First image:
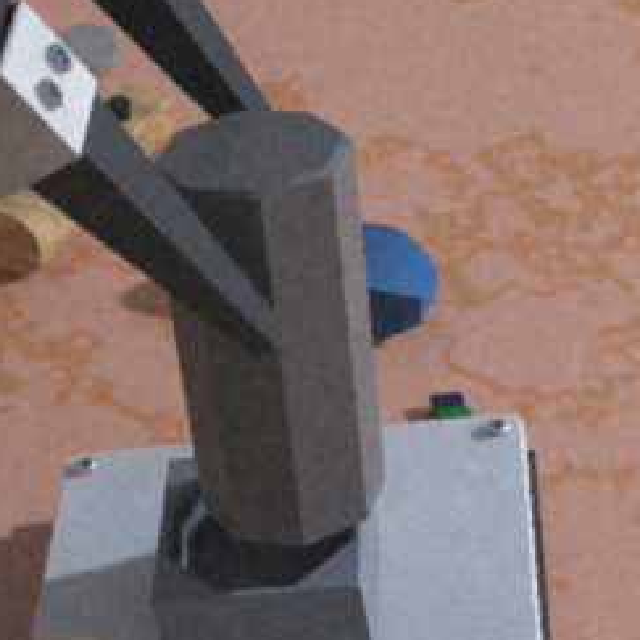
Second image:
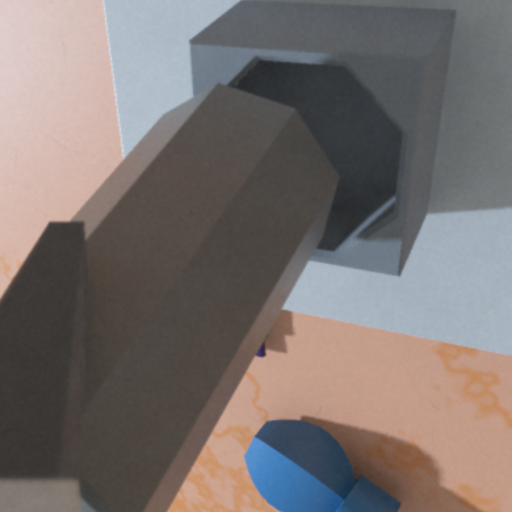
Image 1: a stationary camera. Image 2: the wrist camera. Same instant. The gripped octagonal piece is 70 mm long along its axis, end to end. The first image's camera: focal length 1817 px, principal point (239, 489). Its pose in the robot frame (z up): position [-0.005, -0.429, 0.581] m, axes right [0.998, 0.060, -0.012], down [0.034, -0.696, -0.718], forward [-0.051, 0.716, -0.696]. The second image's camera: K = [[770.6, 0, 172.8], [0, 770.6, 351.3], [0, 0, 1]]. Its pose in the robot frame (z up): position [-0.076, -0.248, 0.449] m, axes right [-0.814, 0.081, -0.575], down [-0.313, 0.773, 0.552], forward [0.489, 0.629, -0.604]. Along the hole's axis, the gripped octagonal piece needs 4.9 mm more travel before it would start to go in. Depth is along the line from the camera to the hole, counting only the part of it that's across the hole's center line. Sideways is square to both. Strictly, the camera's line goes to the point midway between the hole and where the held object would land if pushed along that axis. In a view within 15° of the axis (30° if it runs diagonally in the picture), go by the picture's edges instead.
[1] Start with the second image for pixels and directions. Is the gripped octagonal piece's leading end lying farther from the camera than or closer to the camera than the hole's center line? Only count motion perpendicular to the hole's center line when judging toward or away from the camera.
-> farther

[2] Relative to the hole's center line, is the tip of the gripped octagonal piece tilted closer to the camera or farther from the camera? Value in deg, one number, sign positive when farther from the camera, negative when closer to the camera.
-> -9

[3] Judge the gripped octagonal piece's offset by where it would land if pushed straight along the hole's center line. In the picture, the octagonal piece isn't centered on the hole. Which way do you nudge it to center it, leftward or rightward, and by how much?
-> Rightward, 6.0 mm
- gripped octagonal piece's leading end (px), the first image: (294, 496)
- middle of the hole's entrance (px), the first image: (259, 519)
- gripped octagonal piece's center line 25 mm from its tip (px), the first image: (279, 382)
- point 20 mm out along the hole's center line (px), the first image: (240, 441)
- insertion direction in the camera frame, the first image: [0.18, 0.71, 0.68]
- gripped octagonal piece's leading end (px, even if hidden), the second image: (246, 172)
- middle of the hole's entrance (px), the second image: (297, 164)
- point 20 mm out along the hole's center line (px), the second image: (256, 219)
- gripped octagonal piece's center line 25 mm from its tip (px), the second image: (181, 264)
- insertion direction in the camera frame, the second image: [0.43, -0.60, 0.68]
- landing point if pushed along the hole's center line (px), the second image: (256, 159)
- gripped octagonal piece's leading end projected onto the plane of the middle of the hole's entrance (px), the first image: (298, 515)

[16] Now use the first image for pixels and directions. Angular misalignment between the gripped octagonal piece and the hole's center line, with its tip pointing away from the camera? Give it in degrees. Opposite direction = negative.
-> -8

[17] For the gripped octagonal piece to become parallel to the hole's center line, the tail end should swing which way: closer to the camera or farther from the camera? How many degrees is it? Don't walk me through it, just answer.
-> 8° closer
